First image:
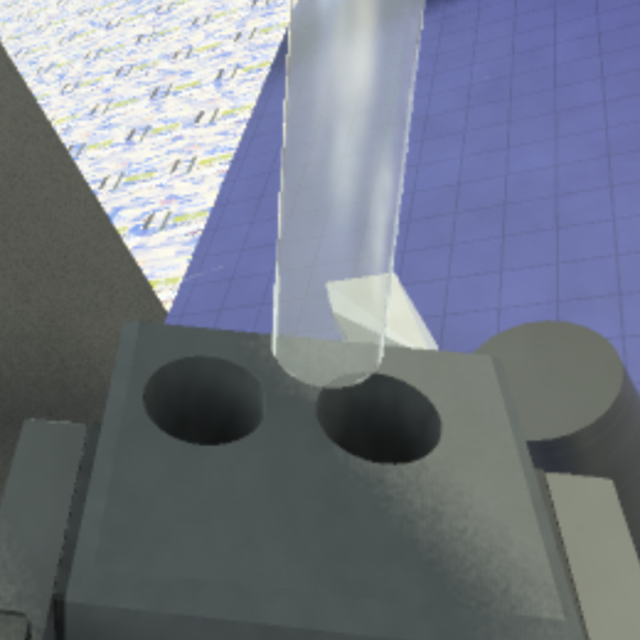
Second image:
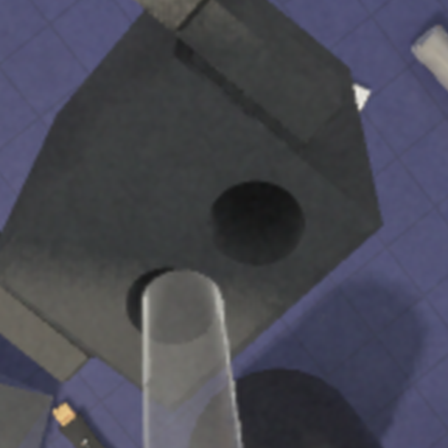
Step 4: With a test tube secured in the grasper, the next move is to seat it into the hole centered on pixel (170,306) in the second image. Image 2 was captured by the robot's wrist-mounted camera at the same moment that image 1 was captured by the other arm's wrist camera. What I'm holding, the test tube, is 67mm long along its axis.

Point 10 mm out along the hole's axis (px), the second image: (165, 342)
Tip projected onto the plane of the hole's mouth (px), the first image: (312, 429)
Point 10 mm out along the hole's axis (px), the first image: (394, 347)
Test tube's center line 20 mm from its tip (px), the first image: (341, 182)
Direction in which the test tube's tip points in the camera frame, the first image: [0.00, 0.89, 0.46]
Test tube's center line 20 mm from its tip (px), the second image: (188, 383)

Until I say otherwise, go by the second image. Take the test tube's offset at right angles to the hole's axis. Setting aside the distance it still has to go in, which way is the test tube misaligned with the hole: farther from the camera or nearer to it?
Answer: Nearer

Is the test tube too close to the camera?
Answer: Yes.
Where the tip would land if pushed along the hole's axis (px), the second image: (186, 264)
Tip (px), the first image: (325, 356)
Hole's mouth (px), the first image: (378, 415)
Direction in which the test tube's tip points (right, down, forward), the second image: [0.09, -0.46, 0.88]
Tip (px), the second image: (181, 300)
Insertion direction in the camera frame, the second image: [0.19, -0.45, 0.87]

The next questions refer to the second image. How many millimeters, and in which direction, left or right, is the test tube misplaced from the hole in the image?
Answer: 1.5 mm, right

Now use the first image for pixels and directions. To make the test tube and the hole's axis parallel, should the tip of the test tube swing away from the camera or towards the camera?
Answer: Away

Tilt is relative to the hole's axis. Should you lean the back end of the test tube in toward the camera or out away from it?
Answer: toward
